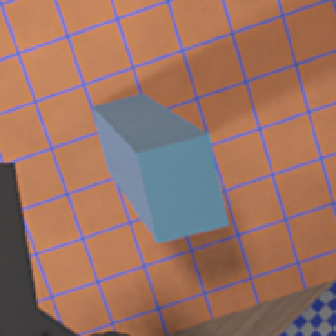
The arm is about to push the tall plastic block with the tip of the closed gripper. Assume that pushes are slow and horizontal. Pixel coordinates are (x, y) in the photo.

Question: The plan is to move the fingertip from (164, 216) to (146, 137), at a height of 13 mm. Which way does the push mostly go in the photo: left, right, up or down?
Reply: up

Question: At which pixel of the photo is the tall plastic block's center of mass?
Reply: (149, 156)

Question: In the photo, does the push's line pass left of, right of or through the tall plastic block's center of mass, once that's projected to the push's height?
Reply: Right of it

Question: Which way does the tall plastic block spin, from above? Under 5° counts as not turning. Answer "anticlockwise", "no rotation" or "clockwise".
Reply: anticlockwise
